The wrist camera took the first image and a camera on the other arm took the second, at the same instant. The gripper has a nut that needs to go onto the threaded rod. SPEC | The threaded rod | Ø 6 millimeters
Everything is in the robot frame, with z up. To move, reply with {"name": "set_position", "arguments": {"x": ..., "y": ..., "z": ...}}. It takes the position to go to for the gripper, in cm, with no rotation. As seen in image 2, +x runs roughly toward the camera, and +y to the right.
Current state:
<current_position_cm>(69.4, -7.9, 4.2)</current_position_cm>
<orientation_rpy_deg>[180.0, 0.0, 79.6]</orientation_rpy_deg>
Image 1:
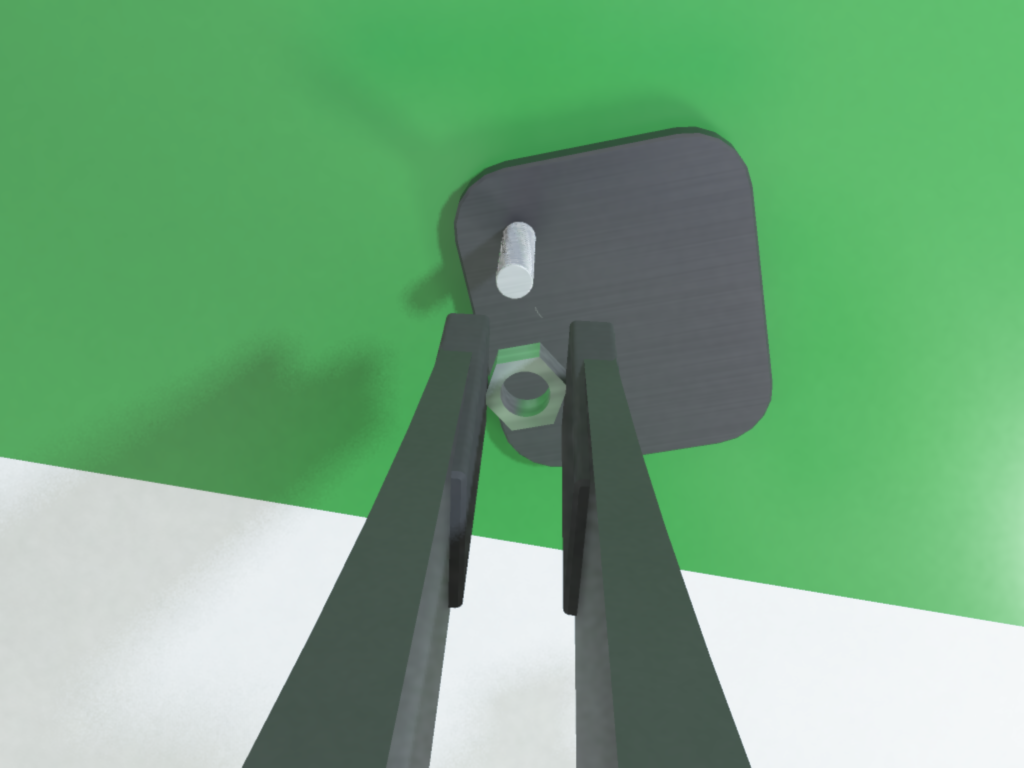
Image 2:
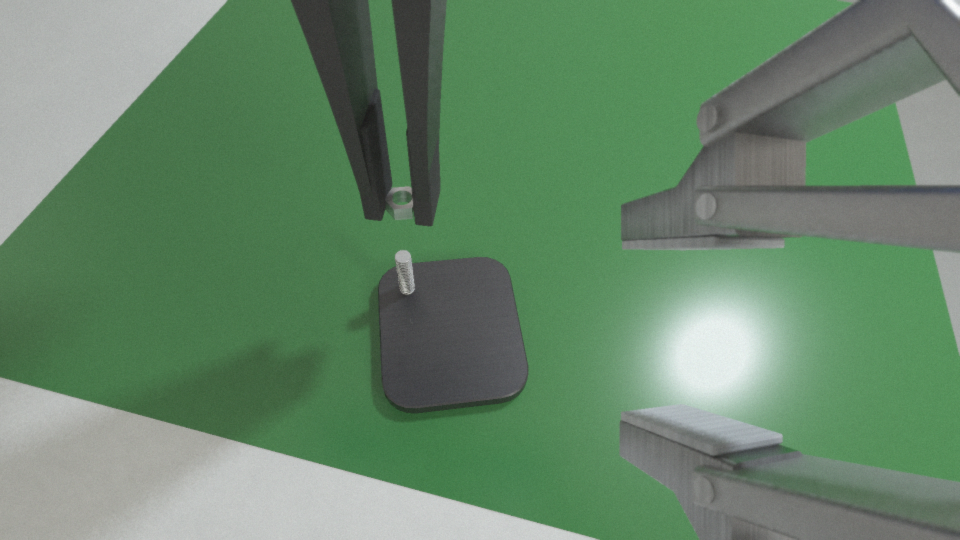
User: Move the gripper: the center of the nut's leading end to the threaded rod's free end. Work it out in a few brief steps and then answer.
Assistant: Now at (69.4, -7.9, 4.2)
Move by (-0.3, -0.2, -2.8)
x: 69.4 - 0.3 = 69.1
y: -7.9 - 0.2 = -8.1
z: 4.2 - 2.8 = 1.4
=> {"name": "set_position", "arguments": {"x": 69.1, "y": -8.1, "z": 1.4}}
